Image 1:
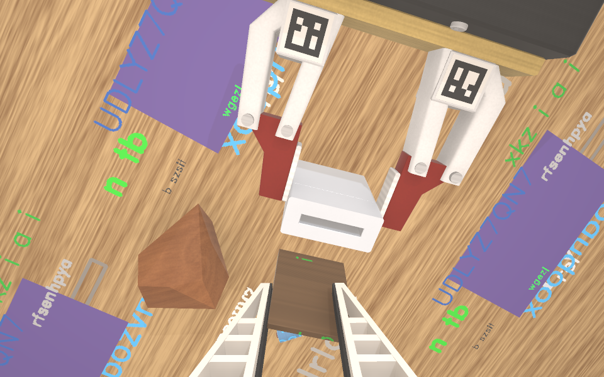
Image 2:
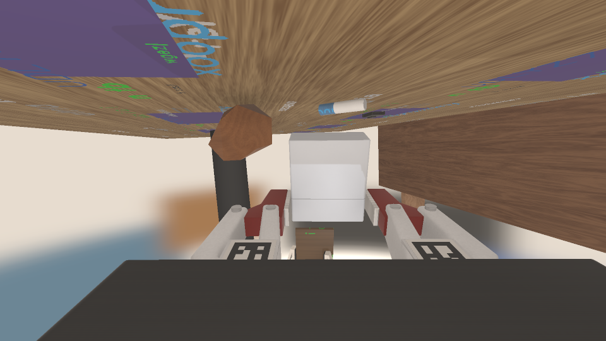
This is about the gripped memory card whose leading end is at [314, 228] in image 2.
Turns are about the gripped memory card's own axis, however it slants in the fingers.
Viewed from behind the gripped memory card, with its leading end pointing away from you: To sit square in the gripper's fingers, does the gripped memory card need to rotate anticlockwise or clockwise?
anticlockwise
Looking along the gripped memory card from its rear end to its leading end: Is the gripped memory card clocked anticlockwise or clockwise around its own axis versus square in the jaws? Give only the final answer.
clockwise
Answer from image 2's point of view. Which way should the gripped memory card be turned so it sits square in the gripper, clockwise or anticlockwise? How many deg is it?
clockwise, 15°
